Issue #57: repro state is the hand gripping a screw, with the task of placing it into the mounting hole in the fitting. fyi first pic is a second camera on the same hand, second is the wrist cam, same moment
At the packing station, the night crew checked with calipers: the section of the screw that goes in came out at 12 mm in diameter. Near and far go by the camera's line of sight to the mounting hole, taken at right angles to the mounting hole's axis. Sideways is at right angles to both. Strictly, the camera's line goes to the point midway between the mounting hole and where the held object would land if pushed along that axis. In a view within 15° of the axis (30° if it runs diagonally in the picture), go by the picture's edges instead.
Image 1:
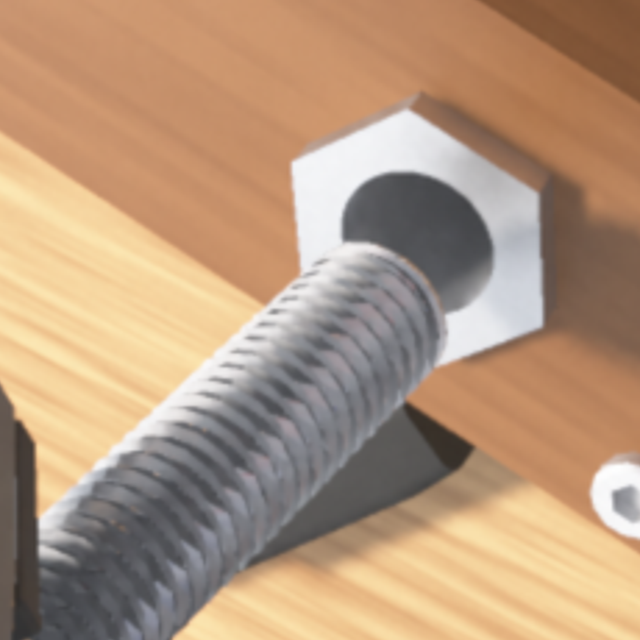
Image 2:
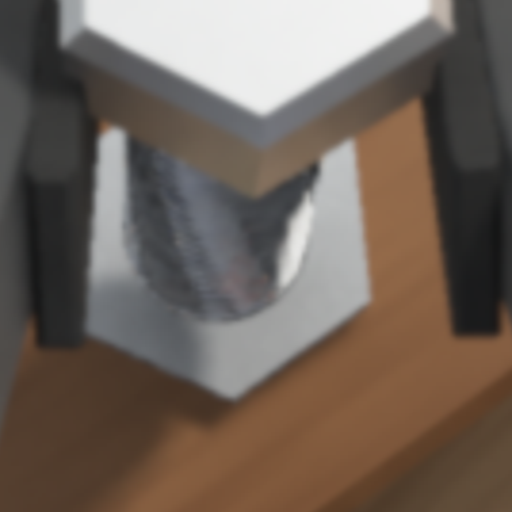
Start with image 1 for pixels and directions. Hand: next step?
Tilt the screw's back end 5.2 degrees right and 4.2 degrees to the near side, pivoting on its tip. Shift the screw 0.9 mm left and 1.3 mm to the far side. Then guide it straight in.
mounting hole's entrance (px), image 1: x=416, y=243
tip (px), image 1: x=379, y=310
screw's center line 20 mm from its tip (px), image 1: x=235, y=452
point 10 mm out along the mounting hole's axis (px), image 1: x=364, y=310
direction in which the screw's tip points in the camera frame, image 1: [0.58, -0.54, 0.61]
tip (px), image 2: x=213, y=233
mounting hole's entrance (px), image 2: x=216, y=231
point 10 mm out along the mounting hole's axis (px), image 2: x=214, y=210
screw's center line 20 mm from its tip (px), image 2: x=223, y=152
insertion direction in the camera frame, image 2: [0.02, 0.20, 0.98]
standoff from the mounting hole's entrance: 10.6 mm
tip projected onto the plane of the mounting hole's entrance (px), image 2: x=215, y=253
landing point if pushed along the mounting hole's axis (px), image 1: x=434, y=240
